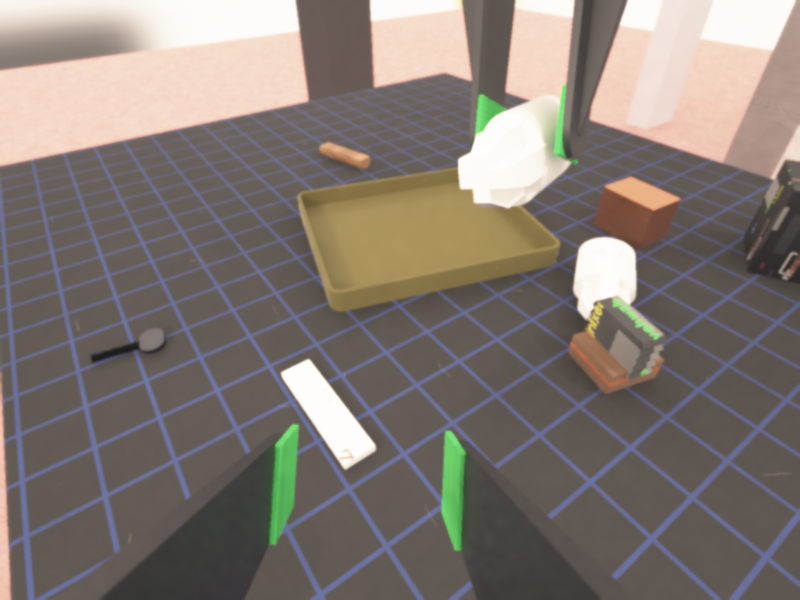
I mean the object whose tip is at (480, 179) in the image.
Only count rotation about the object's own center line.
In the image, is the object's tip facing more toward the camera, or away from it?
Toward

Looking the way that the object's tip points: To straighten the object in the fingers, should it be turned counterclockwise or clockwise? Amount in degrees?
0°
